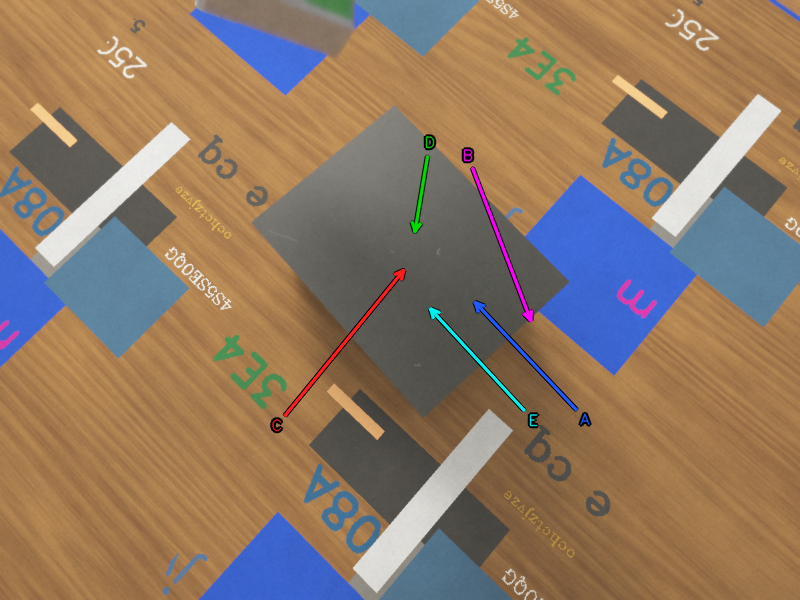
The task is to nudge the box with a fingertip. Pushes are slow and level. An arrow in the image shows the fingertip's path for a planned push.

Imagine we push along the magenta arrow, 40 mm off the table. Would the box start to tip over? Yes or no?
No
